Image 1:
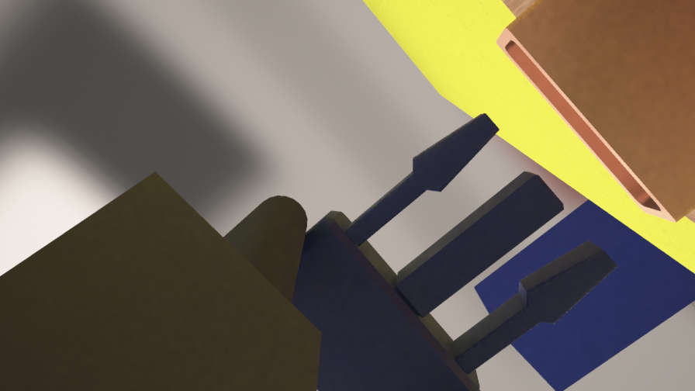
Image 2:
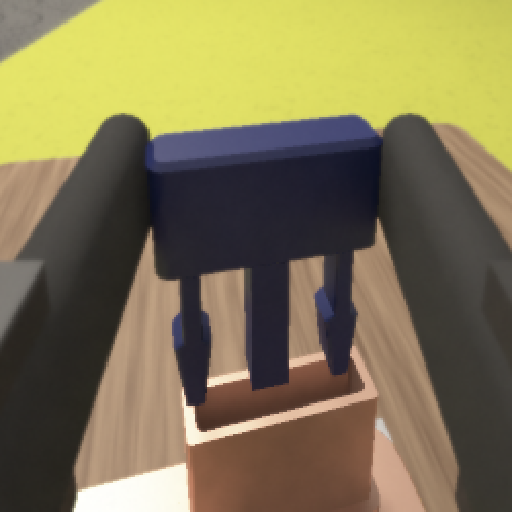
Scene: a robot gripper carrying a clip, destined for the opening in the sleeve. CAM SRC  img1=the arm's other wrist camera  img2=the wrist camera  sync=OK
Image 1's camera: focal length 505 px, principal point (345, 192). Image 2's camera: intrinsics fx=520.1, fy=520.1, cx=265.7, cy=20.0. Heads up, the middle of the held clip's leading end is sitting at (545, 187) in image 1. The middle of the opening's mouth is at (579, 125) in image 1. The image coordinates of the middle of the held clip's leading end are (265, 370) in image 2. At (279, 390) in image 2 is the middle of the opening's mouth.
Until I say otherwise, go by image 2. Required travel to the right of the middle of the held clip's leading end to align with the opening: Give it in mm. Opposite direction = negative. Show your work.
Leading end at (265, 370), opening at (279, 390)
Gap along the axis ≈ 9.5 mm
Pushed straight in, it lands at (265, 411)
Its miss has a component of 13.4 px to the left
Scale that way ≈ 5.52 px/mm
Offset = 13.4 / 5.52 = 2.4 mm
So: 2.4

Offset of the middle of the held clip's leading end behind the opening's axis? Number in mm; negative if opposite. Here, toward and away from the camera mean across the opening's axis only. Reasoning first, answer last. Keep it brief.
Image 2: leading end at (265, 370), opening at (279, 390)
Image 1: leading end at (545, 187), opening at (579, 125)
Let g be the gap along the axis, d the offset away from image 2's camera, and s the offset to the right in image 2
s ≈ -2.4 mm
In image 2 it looks 2.7 mm out along the axis: 0.62 g + 0.79 d + 0.01 s = 2.7
In image 1 it looks 8.7 mm out along the axis: 0.98 g + 0.2 d - 0.09 s = 8.7
Solving: g = 9.5 mm, d = -4.0 mm
So: -4.0

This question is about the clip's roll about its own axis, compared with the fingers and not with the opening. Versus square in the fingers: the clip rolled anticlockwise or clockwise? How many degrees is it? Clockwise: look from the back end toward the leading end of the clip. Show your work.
Across its leading end, its midline runs from (185, 387) to (341, 355)
Square in the fingers, that would run from (186, 370) to (345, 370)
So it's rolled about 13° anticlockwise
So: Anticlockwise, 13°

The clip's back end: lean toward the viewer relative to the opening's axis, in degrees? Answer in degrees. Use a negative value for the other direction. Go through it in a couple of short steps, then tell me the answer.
If it were straight, the clip would be seen about 40° from end-on
It's seen about 40° from end-on
Its back end leans 40 - 40 = 0°
So: 0

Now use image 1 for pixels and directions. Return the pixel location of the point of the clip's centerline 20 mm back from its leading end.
(436, 273)

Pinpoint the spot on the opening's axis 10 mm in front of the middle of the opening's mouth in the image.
(523, 170)

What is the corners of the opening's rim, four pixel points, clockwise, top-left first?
(511, 38), (664, 212), (640, 205), (503, 48)

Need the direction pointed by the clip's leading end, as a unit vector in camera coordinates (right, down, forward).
[0.74, -0.64, -0.19]

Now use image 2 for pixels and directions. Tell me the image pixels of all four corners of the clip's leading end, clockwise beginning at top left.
(183, 368), (334, 338), (348, 372), (186, 407)

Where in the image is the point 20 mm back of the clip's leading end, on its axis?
(265, 275)

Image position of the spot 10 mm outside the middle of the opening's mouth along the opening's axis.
(279, 348)

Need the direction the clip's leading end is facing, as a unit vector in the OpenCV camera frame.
[0.00, 0.96, 0.28]

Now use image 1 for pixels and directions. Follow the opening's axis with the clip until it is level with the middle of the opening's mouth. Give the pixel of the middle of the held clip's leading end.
(601, 143)
